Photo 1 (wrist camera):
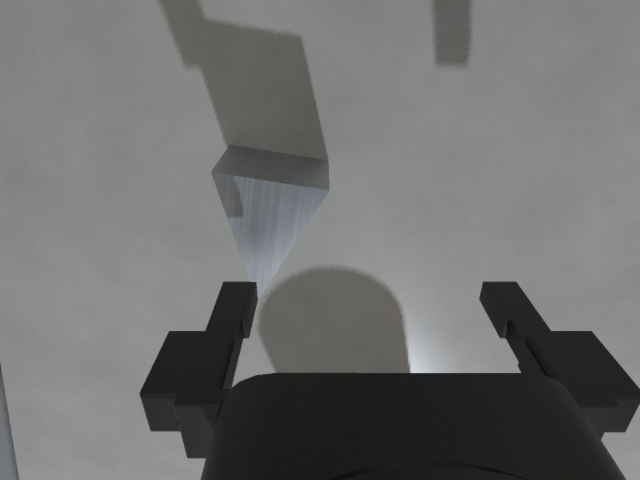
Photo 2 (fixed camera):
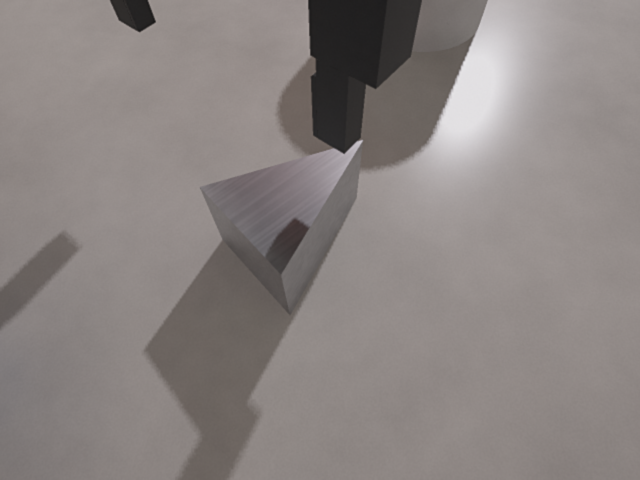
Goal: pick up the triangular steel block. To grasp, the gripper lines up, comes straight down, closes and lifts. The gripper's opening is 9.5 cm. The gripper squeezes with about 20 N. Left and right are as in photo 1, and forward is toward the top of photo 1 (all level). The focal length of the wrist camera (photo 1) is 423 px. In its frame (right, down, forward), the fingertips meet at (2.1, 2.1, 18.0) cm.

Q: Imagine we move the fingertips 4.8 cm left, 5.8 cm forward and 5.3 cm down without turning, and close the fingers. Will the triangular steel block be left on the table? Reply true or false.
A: true
